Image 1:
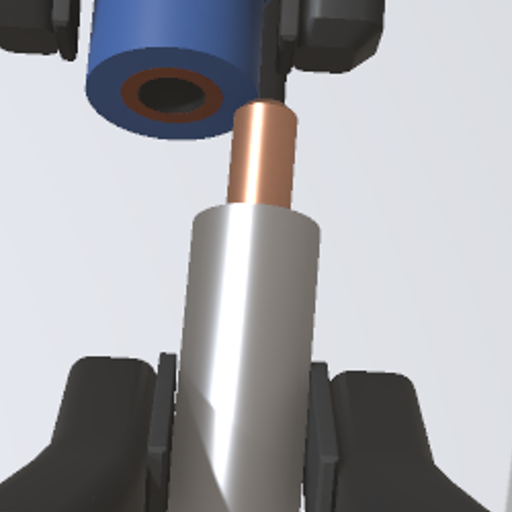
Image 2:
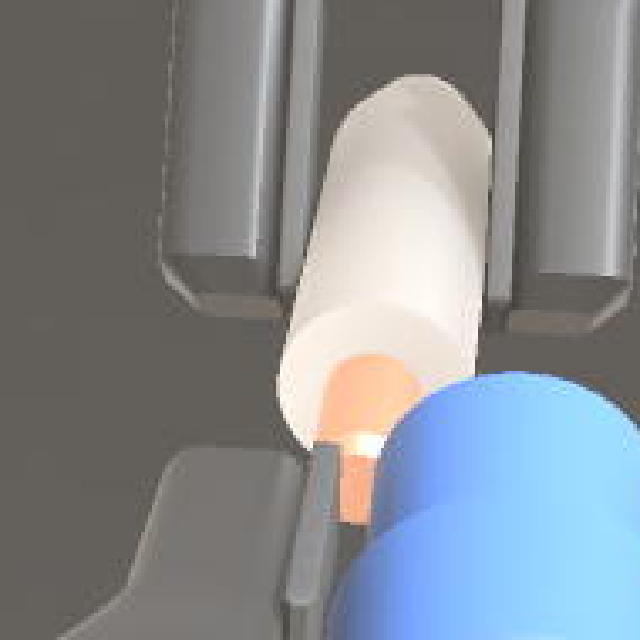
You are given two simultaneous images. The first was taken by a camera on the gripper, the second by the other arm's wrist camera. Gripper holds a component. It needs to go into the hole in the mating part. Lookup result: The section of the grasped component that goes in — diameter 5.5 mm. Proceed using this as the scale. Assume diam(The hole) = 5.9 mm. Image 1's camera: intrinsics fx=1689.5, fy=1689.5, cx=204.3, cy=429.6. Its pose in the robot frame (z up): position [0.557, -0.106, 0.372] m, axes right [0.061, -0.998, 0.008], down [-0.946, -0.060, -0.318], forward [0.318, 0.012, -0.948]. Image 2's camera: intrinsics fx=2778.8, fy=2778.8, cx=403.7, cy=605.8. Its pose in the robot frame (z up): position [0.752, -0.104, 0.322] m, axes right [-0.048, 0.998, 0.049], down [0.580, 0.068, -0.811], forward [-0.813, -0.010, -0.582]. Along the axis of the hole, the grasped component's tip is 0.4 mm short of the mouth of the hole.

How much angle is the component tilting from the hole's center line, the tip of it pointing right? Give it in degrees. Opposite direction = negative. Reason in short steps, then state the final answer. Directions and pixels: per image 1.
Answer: Tip at (266, 108)
30 mm back along its center line: (238, 445)
If it were straight, that would be at (248, 434)
The difference has a component of 8.5 px left
At about 12.37 px/mm, that's 8.5 / 12.37 = 0.7 mm
Its back end leans asin(0.7 / 30) = 1° that way, so its tip points right
So: 1

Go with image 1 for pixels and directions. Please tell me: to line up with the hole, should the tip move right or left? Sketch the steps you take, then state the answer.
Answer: Tip at (266, 108), hole at (171, 95)
Gap along the axis ≈ 0.4 mm
Pushed straight in, it lands at (266, 104)
Its miss has a component of 95.5 px right
Scale that way ≈ 11.61 px/mm
Offset = 95.5 / 11.61 = 8.2 mm
So: left

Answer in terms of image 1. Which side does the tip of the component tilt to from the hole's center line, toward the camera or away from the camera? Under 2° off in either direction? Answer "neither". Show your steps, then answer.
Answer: Tip at (266, 108)
30 mm back along its center line: (238, 445)
If it were straight, that would be at (248, 434)
The difference has a component of 13.6 px away from the camera
At about 4.31 px/mm, that's 13.6 / 4.31 = 3.2 mm
Its back end leans asin(3.2 / 30) = 6° that way, so its tip points toward the camera
So: toward

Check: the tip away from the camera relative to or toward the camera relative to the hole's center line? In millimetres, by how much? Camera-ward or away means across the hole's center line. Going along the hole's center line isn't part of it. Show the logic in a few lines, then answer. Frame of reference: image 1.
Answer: Image 1: tip at (266, 108), hole at (171, 95)
Image 2: tip at (358, 486), hole at (515, 493)
Let g be the gap along the axis, d the offset away from image 1's camera, and s the offset to the right in image 1
s ≈ 8.2 mm
In image 1 it looks 0.4 mm out along the axis: 0.85 g + 0.52 d - 0.02 s = 0.4
In image 2 it looks 0.1 mm out along the axis: 0.58 g - 0.82 d + 0.02 s = 0.1
Solving: g = 0.4 mm, d = 0.4 mm
So: 0.4 mm away
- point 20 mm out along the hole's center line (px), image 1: (155, 307)
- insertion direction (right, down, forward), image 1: [0.06, -0.93, 0.35]
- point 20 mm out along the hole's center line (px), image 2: (521, 294)
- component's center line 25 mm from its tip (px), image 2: (392, 284)
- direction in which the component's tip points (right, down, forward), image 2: [-0.07, 0.52, -0.85]
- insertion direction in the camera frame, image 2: [-0.05, 0.61, -0.79]
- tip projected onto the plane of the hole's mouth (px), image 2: (357, 490)
